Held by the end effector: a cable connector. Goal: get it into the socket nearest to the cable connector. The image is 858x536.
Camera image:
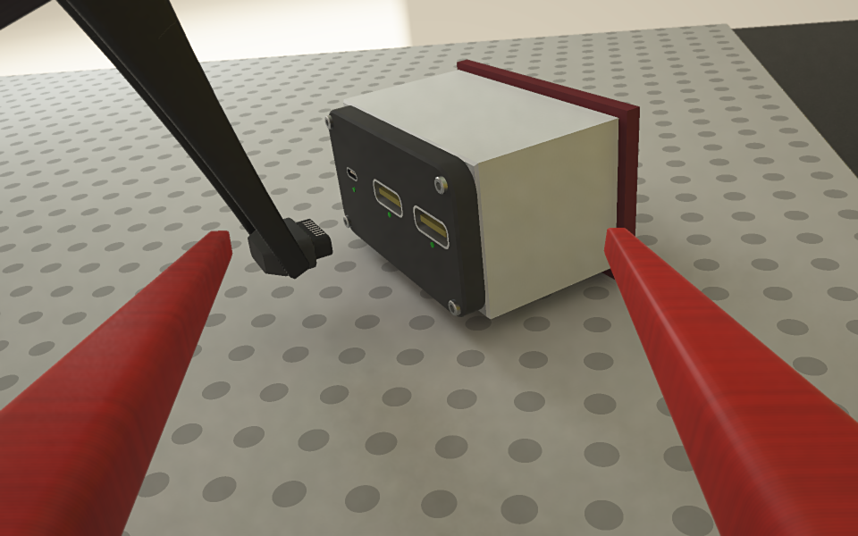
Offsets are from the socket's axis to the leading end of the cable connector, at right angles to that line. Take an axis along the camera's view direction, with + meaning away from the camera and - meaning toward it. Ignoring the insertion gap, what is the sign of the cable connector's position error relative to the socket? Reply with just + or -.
+
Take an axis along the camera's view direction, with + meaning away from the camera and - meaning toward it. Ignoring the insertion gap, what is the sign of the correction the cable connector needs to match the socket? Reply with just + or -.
-
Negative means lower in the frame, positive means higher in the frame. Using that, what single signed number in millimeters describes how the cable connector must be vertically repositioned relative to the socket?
+5.6 mm
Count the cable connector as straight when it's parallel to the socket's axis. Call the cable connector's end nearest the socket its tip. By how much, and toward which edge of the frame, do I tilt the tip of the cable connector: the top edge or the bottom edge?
2° toward the top edge
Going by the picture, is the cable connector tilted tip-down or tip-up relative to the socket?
tip-down
